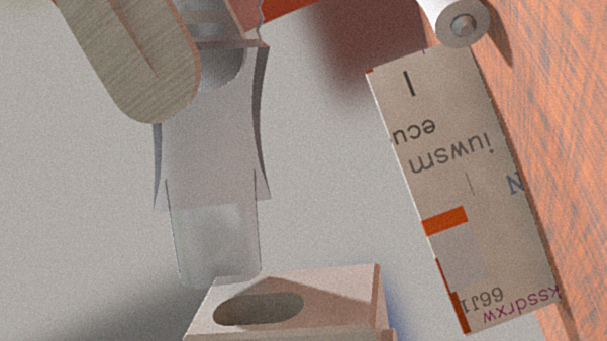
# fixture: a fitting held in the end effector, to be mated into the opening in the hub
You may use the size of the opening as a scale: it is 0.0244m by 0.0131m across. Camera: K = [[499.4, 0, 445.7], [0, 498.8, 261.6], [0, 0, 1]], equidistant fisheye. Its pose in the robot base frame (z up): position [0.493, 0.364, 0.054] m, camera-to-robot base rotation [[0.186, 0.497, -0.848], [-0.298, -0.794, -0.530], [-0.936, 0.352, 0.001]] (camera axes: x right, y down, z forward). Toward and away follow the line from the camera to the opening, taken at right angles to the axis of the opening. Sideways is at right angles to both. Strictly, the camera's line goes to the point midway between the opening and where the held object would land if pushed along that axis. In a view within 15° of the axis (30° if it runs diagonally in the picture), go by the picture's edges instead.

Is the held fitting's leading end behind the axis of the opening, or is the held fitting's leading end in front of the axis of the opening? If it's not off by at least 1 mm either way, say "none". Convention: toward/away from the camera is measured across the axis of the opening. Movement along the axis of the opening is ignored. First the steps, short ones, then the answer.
Tip at (220, 274), opening at (257, 308)
Gap along the axis ≈ 4.0 mm
Pushed straight in, it lands at (225, 286)
Its miss has a component of 30.5 px away from the viewer
Scale that way ≈ 1.95 px/mm
Offset = 30.5 / 1.95 = 15.6 mm
Answer: Behind
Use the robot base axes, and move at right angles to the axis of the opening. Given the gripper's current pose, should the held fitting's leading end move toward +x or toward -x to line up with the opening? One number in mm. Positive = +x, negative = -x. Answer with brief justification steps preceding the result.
Move to the right ≈ 6.4 mm, along [-0.33, -0.24, -0.92]
Move away from the viewer ≈ -15.6 mm, along [-0.95, 0.08, 0.32]
x: 6.4 × -0.33 + -15.6 × -0.95 = 12.7 mm
Answer: 12.7
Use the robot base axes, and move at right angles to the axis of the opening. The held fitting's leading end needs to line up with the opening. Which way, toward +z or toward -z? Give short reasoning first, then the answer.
Move to the right ≈ 6.4 mm, along [-0.33, -0.24, -0.92]
Move away from the viewer ≈ -15.6 mm, along [-0.95, 0.08, 0.32]
z: 6.4 × -0.92 + -15.6 × 0.32 = -10.9 mm
Answer: -z
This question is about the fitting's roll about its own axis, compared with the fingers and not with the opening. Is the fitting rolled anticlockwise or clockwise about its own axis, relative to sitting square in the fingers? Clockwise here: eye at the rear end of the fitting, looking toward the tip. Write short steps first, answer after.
Across its tip, its midline runs from (182, 279) to (259, 269)
Square in the fingers, that would run from (185, 271) to (258, 277)
So it's rolled about 22° anticlockwise
Answer: Anticlockwise
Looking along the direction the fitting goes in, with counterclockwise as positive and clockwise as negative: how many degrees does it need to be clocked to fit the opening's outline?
-22°
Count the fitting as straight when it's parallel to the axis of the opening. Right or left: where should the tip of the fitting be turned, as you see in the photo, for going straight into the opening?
right
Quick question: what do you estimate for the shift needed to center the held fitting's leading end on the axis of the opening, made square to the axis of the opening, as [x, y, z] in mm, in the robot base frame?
[12.6, -2.8, -10.8]
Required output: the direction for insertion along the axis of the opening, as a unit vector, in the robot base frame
[0.00, -0.97, 0.25]
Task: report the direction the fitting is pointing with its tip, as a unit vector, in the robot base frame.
[0.00, -0.91, 0.40]
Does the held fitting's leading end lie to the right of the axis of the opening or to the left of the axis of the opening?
Left
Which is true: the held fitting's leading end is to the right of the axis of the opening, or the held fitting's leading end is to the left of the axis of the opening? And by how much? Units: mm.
Left, 6.4 mm
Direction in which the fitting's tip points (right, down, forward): [-0.10, 0.87, 0.48]
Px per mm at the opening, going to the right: 4.0
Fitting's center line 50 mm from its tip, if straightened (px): (172, 90)
